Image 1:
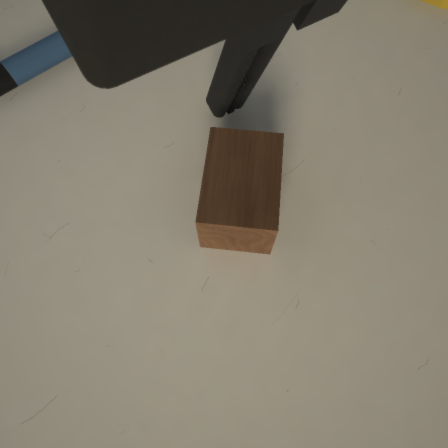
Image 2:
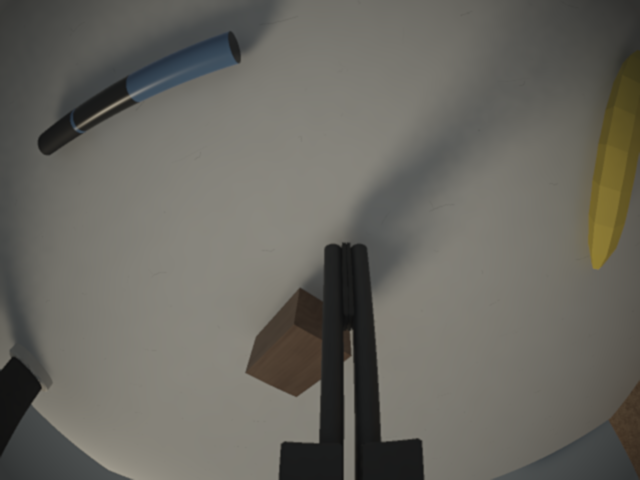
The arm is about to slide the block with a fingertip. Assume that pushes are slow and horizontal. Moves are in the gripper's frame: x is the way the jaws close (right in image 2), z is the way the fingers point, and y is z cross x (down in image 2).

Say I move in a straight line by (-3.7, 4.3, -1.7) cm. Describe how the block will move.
It slides, and turns counterclockwise by about 45° (seen from above).

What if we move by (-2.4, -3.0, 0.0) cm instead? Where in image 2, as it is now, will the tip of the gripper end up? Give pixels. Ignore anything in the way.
(291, 204)

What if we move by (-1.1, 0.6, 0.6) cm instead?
(322, 252)

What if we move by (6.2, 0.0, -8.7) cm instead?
(508, 422)

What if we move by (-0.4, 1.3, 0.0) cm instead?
(335, 268)
